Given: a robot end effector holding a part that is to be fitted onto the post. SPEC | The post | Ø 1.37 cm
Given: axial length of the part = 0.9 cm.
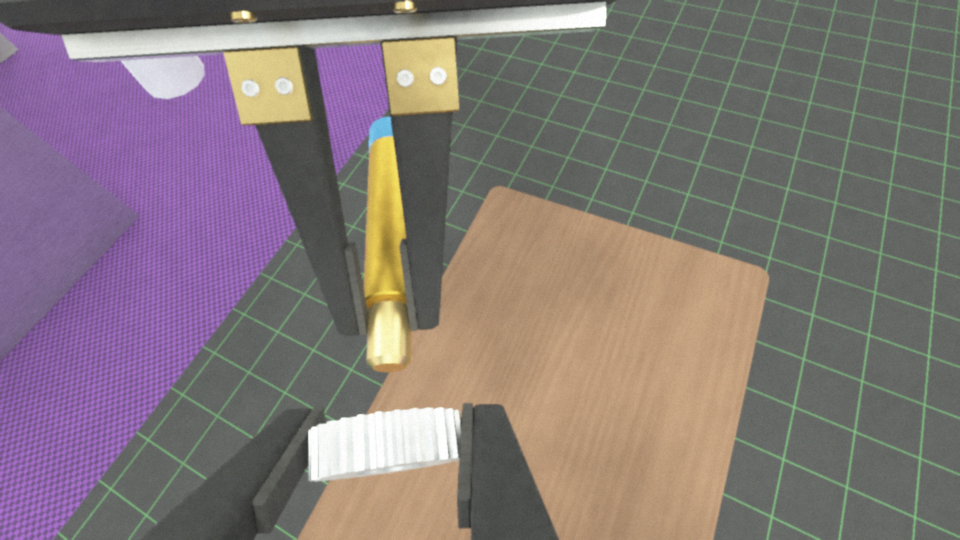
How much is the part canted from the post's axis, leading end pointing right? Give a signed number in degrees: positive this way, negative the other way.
-4

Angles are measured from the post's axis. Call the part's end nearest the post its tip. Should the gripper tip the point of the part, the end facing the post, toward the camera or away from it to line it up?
Away from it

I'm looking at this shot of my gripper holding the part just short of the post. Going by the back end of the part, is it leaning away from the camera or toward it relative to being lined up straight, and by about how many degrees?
Away from the camera, 3°

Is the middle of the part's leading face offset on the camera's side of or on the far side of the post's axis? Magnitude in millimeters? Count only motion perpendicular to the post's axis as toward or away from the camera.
39.8 mm to the camera's side
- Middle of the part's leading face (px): (387, 422)
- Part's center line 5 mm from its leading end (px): (388, 448)
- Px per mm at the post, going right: 3.3
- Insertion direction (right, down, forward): [-0.08, -0.88, 0.47]
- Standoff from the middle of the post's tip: 23.6 mm
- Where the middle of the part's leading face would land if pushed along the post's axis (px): (388, 317)
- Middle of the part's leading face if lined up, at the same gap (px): (388, 449)
